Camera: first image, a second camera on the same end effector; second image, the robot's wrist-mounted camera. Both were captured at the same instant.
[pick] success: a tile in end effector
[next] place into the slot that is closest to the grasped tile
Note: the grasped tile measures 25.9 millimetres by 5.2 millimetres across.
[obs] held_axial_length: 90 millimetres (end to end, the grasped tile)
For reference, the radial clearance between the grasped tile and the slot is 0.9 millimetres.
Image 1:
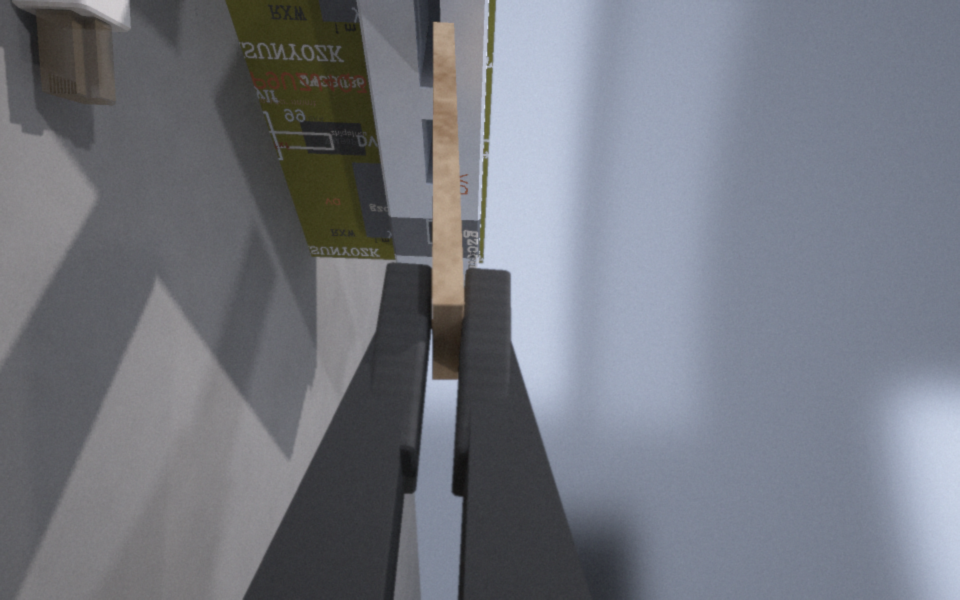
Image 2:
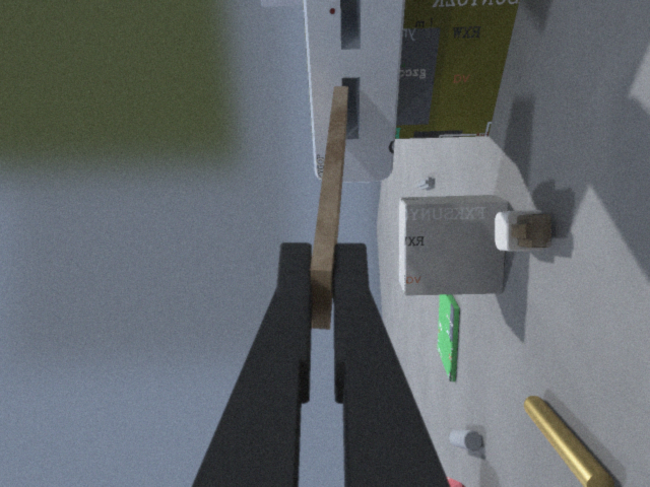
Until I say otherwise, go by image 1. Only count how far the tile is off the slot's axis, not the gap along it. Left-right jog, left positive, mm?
5 mm
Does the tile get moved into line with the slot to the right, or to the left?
left
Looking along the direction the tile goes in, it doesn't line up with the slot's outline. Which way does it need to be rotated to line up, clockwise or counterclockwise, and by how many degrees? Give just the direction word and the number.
counterclockwise 2.6
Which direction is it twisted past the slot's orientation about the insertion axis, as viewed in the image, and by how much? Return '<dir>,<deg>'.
clockwise,2.6
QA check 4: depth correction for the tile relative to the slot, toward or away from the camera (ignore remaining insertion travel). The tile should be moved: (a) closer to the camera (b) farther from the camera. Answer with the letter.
a
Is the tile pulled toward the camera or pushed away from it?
pushed
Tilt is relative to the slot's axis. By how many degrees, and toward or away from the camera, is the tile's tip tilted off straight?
1.5 degrees, away from the camera.
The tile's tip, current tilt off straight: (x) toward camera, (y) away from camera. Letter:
y
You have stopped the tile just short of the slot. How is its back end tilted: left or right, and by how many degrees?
Right, 4.1°
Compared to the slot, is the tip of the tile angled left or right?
Left.
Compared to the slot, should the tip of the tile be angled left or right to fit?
Right.
